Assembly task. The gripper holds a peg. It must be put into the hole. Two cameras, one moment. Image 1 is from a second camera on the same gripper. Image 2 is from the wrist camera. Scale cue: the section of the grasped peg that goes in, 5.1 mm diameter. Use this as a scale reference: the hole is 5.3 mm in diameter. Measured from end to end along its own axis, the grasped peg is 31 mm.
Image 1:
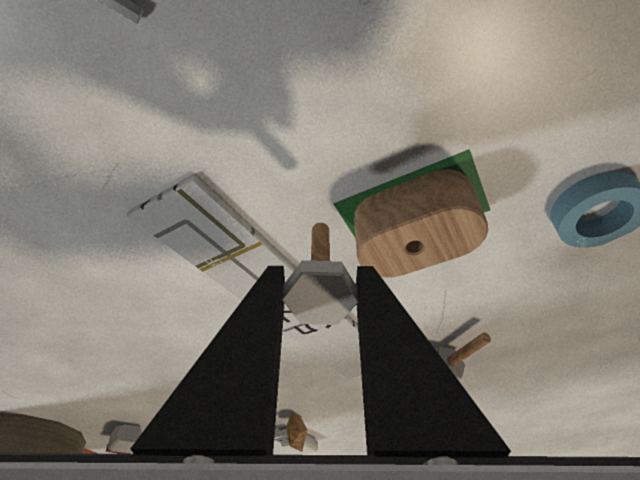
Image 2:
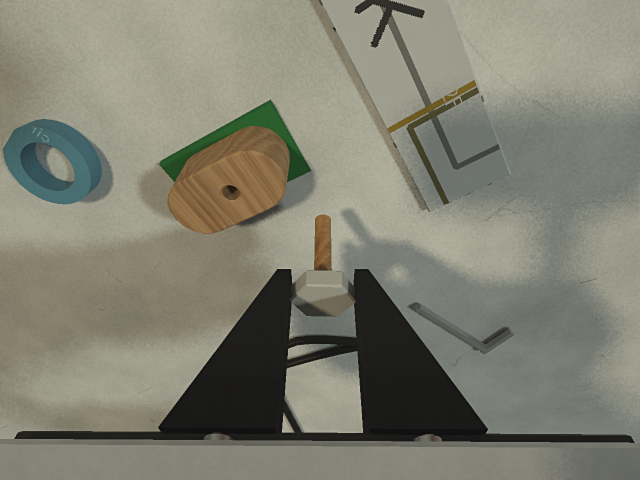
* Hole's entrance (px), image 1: (414, 248)
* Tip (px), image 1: (320, 229)
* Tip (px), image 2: (323, 219)
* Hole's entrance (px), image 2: (230, 193)
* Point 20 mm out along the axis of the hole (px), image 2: (216, 233)
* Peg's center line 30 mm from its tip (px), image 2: (322, 300)
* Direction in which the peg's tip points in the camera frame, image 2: [0.01, -0.76, 0.65]
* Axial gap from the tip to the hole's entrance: 0.1 cm
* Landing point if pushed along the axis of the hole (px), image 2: (323, 216)
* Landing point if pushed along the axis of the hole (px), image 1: (320, 226)
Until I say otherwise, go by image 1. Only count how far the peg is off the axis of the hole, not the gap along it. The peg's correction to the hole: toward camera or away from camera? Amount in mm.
Away from camera, 13 mm.
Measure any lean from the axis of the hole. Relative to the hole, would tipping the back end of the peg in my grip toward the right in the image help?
No
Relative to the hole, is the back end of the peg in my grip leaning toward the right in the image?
Yes
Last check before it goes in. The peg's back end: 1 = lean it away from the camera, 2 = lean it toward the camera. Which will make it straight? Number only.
1
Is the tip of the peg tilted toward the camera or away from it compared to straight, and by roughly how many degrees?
Away from the camera, 10°
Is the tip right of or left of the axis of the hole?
Left
